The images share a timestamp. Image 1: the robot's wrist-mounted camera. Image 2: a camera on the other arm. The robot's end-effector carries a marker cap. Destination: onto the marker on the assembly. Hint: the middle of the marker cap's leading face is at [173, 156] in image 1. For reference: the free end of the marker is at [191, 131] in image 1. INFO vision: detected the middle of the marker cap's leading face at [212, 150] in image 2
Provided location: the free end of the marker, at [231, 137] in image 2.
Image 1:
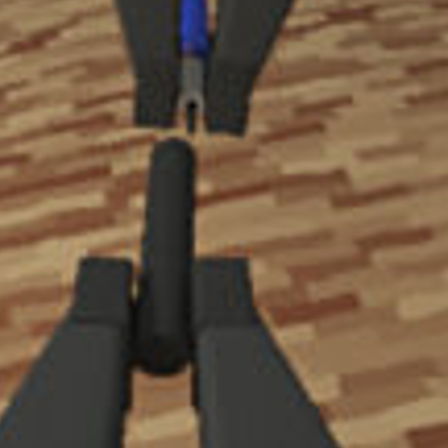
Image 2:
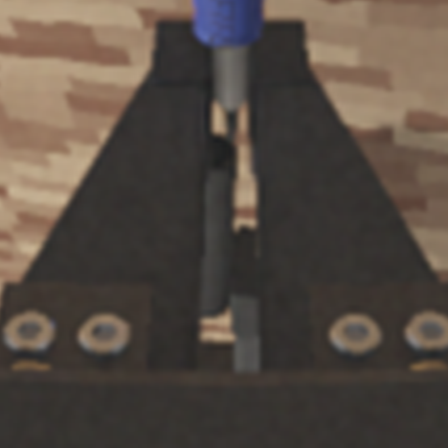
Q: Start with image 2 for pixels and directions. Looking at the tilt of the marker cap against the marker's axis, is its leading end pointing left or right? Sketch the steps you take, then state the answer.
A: Leading end at [212, 150]
50 mm back along its center line: [210, 292]
If it were straight, that would be at [219, 291]
The difference has a component of 8.3 px left
At about 4.63 px/mm, that's 8.3 / 4.63 = 1.8 mm
Its back end leans asin(1.8 / 50) = 2° that way, so its leading end points right
=> Right
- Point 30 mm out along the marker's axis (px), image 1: [194, 225]
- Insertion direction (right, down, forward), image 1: [-0.01, -0.71, 0.71]
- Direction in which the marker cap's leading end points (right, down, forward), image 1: [0.02, -0.70, 0.72]
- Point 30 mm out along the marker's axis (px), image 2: [233, 234]
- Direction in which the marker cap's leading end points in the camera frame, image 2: [0.02, -0.66, -0.75]
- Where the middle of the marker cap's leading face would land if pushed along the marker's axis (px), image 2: [211, 128]
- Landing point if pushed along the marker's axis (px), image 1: [173, 139]

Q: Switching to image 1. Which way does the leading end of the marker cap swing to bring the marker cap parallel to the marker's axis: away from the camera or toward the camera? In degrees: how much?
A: Toward, 1 deg
